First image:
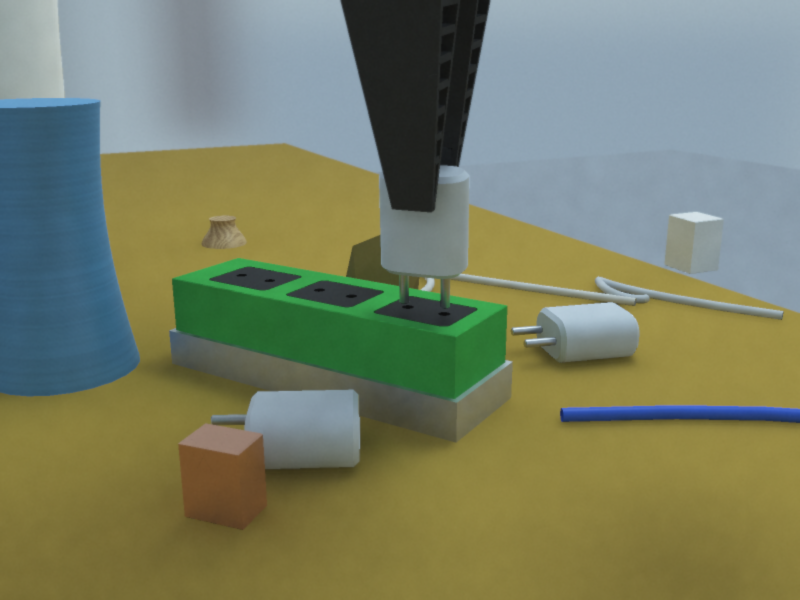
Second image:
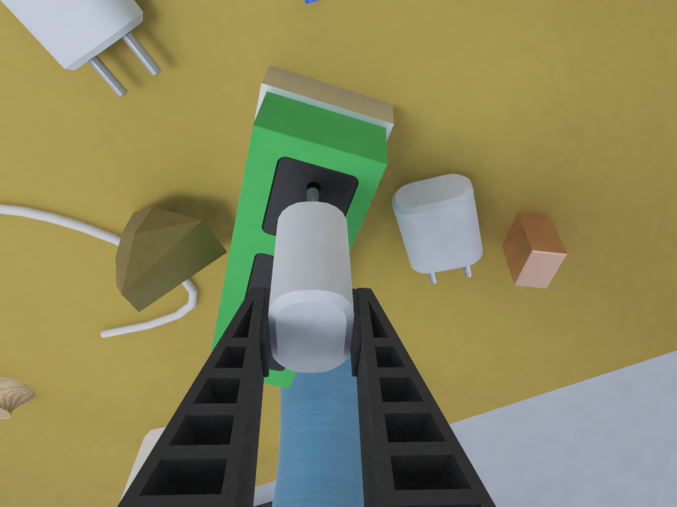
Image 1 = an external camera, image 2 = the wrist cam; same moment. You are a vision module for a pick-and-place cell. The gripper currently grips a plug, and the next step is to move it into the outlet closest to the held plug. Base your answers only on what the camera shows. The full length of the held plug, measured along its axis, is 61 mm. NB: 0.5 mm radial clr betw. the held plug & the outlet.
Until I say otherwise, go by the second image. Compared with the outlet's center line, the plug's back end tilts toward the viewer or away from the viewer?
Toward
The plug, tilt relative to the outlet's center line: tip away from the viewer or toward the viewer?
Away
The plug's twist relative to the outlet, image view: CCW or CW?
CCW
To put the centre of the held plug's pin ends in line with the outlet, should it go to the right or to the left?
Left
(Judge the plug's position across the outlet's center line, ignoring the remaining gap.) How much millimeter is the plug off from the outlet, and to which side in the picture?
2 mm to the right
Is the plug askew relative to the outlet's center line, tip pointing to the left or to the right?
Left
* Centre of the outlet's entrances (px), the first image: (425, 310)
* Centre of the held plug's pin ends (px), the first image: (424, 304)
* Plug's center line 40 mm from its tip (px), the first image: (424, 218)
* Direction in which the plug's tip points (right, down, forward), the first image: [0.02, 0.92, 0.38]
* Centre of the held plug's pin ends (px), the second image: (312, 211)
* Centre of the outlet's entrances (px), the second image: (307, 206)
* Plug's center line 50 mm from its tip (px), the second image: (311, 310)
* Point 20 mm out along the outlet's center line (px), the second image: (302, 239)
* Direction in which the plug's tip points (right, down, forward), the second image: [-0.04, -0.67, 0.74]
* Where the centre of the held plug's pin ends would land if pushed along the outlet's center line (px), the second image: (313, 206)
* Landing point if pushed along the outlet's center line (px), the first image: (424, 311)
